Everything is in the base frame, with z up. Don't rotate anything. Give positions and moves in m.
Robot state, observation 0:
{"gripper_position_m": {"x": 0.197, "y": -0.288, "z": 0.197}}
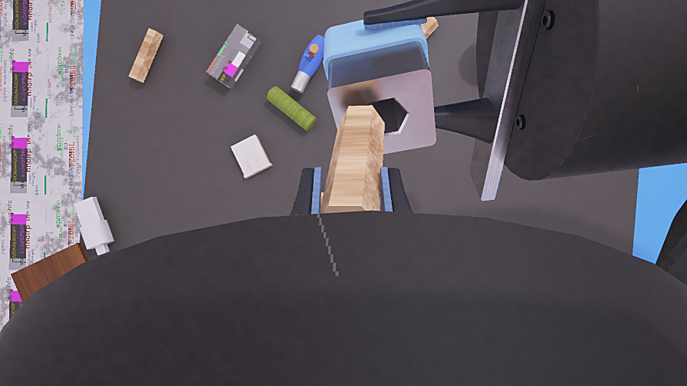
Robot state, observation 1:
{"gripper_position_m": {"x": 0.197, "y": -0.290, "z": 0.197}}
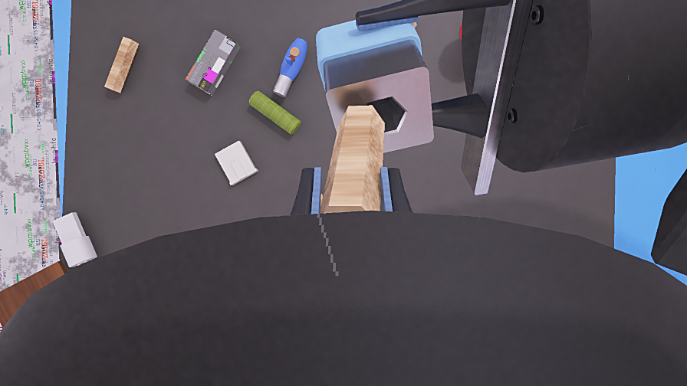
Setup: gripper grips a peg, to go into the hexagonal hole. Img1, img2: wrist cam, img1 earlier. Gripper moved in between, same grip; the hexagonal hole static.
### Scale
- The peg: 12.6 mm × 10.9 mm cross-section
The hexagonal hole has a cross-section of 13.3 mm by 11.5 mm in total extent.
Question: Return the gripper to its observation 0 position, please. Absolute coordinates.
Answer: {"x": 0.197, "y": -0.288, "z": 0.197}
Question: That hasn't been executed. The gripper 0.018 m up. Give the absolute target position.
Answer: {"x": 0.197, "y": -0.290, "z": 0.215}
